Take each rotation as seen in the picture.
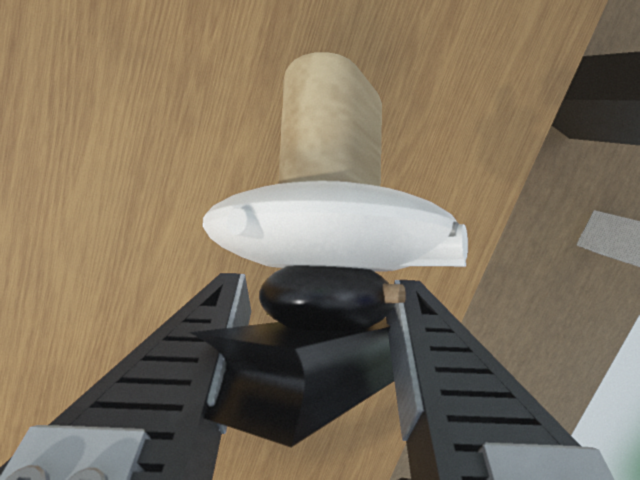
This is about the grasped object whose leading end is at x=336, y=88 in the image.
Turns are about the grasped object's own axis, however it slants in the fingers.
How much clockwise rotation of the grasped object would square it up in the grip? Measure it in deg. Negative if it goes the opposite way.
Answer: 31
